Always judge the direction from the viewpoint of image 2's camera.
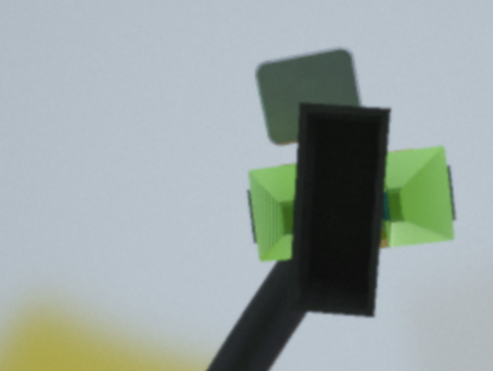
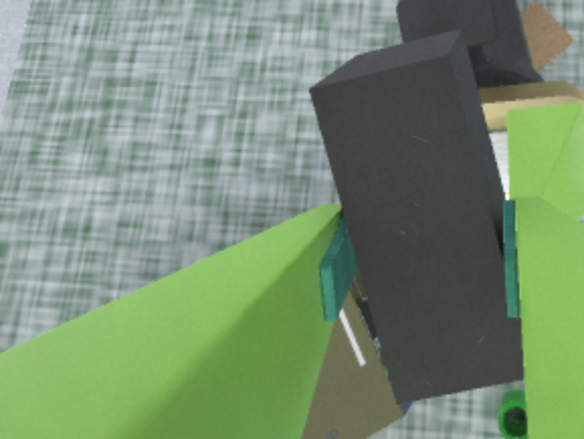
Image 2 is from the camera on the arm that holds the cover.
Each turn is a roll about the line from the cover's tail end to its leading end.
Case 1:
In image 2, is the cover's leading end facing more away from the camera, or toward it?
away
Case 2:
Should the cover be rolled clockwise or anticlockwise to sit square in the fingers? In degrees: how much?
clockwise, 11°
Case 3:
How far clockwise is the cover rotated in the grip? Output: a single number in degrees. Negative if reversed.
-11
